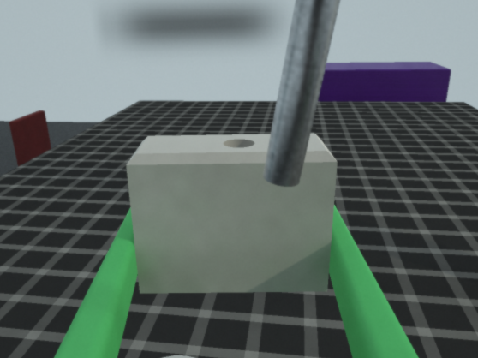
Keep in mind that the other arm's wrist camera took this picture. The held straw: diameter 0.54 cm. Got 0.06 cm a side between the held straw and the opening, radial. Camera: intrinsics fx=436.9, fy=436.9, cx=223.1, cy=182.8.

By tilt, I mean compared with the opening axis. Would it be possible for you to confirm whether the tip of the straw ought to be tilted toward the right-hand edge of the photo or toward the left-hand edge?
It ought to be tilted toward the right-hand edge.
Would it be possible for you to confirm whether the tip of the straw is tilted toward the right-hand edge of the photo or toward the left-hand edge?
It is tilted toward the left-hand edge.
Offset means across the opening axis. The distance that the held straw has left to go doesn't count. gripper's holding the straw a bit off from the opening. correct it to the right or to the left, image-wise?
to the left
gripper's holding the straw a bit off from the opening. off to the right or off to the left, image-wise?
to the right
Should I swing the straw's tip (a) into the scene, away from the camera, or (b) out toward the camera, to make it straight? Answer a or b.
b
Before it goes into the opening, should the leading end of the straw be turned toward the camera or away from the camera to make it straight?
toward
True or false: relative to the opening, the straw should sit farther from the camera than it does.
True
